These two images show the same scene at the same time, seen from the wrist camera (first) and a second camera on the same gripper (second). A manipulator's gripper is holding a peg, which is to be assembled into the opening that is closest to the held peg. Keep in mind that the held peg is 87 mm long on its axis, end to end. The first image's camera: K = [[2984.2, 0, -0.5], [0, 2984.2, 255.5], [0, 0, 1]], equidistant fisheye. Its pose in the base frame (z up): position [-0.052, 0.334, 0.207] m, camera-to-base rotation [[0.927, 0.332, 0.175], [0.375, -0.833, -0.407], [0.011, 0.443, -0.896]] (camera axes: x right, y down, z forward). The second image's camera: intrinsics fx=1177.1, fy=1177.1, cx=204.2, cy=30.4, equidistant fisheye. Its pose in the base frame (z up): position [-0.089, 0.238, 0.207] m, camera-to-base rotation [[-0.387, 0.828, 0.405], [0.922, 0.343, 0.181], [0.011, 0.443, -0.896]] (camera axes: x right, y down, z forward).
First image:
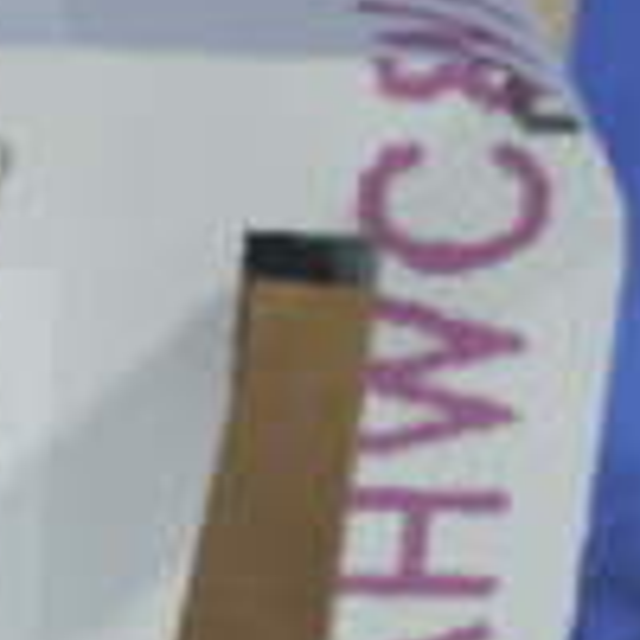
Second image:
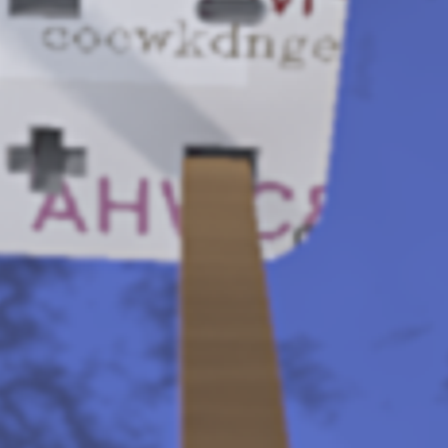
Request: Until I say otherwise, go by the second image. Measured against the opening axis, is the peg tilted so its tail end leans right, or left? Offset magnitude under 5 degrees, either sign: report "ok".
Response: ok
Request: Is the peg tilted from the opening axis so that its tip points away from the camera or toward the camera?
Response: away
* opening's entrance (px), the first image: (305, 323)
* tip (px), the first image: (309, 362)
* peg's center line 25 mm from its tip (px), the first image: (259, 630)
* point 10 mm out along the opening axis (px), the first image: (326, 419)
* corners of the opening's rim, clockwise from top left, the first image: (243, 230), (383, 234), (364, 413), (228, 410)
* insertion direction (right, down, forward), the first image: [-0.01, -0.44, 0.90]
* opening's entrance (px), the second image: (220, 168)
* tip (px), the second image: (214, 178)
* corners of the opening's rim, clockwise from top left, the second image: (183, 144), (260, 147), (256, 190), (181, 188)
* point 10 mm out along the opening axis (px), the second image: (222, 210)
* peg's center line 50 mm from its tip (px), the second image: (228, 379)
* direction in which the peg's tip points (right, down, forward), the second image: [-0.02, -0.27, 0.96]
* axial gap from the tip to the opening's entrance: 2.5 mm
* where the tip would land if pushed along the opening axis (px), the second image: (214, 168)
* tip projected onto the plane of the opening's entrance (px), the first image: (304, 339)
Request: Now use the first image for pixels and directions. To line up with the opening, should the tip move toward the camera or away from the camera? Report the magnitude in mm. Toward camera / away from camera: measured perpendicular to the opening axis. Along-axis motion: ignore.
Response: toward, 0.9 mm
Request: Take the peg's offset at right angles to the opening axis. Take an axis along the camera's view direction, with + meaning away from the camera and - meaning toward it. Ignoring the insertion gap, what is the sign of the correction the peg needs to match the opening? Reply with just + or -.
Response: -
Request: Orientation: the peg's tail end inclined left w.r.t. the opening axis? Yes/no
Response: yes
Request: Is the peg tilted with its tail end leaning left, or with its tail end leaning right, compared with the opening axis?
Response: left
